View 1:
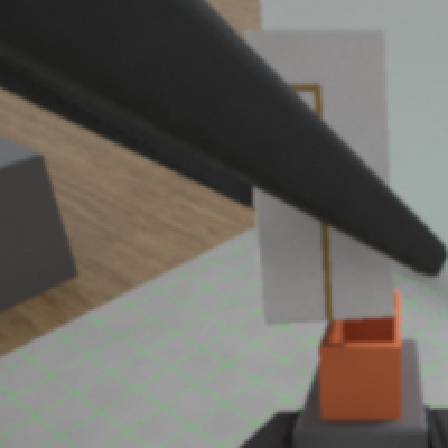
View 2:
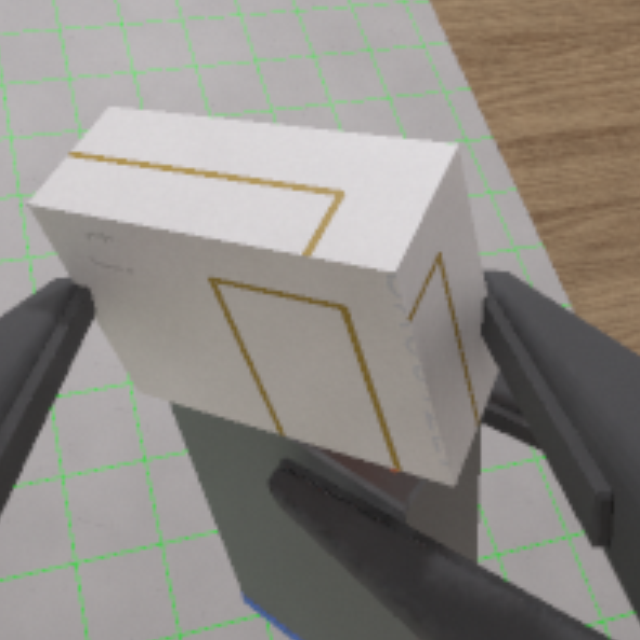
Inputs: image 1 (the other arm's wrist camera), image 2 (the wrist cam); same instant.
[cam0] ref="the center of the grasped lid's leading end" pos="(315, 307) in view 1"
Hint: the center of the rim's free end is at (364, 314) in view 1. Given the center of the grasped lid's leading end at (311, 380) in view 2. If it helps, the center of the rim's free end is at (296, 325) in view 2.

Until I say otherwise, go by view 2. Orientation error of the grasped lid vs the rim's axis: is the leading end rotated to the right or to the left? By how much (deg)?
right, 7°
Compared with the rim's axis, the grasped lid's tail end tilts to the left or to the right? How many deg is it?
left, 7°
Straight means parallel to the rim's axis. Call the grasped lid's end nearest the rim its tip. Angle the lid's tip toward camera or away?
away
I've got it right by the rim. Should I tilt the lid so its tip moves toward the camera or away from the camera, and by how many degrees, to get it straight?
Tip away from the camera, 5°
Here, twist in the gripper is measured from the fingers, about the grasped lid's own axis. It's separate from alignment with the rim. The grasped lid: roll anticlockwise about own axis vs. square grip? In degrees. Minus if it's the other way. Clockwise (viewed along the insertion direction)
-27
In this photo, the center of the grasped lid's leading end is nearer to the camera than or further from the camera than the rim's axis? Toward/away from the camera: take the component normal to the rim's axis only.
nearer
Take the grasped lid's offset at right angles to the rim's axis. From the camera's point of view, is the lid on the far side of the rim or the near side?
The near side
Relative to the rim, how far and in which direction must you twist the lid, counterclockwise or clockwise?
Twist it 12° clockwise.
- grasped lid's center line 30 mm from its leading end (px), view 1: (303, 89)
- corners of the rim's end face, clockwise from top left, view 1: (339, 290), (399, 289), (400, 346), (318, 347)
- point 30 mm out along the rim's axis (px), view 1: (360, 110)
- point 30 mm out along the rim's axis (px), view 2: (263, 151)
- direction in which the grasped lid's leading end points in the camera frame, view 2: [0.28, 0.73, 0.62]
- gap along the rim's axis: 3.1 mm
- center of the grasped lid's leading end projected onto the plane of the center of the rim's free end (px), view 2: (313, 395)
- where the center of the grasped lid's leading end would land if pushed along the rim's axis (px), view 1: (316, 327)
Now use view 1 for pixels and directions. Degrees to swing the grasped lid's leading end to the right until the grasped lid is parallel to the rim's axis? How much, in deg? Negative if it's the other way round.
-1
